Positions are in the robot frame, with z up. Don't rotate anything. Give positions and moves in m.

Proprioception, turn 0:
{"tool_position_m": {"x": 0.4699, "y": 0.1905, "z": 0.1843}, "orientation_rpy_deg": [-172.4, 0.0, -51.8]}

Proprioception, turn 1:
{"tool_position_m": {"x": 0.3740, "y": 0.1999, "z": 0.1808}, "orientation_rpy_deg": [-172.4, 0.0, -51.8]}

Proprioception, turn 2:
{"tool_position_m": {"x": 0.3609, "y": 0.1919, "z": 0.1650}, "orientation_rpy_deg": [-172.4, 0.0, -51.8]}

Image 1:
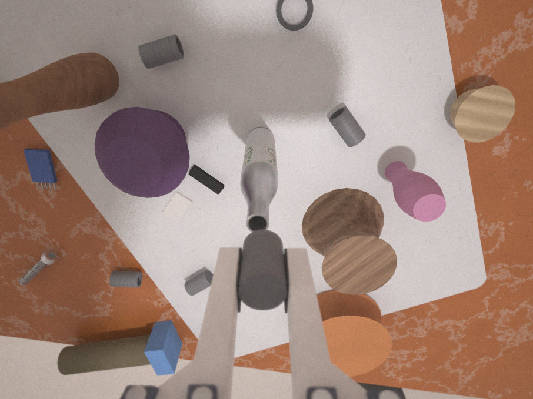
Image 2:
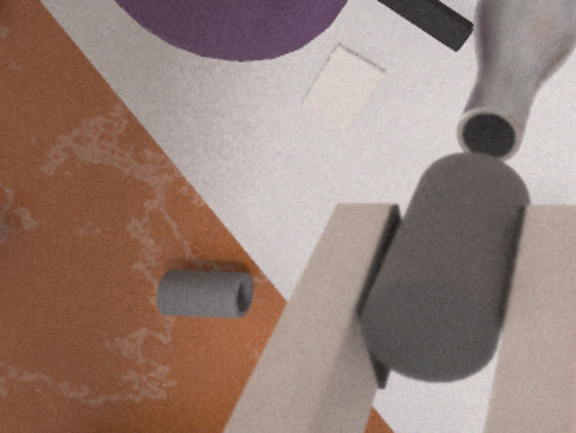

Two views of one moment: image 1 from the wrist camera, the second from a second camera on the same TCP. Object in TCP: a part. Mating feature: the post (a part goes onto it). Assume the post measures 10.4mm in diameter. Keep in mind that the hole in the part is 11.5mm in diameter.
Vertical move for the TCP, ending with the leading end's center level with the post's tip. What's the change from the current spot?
{"x": 0.0000, "y": 0.0000, "z": -0.0230}
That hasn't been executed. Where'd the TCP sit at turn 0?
{"x": 0.4699, "y": 0.1905, "z": 0.1843}
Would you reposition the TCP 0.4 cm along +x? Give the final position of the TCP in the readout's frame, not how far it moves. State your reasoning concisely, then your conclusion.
Now at {"x": 0.3609, "y": 0.1919, "z": 0.1650}
Move by {"x": 0.0040, "y": 0.0000, "z": 0.0000}
x: 0.3609 + 0.0040 = 0.3649
y: 0.1919 + 0.0000 = 0.1919
z: 0.1650 + 0.0000 = 0.1650
Answer: {"x": 0.3649, "y": 0.1919, "z": 0.1650}
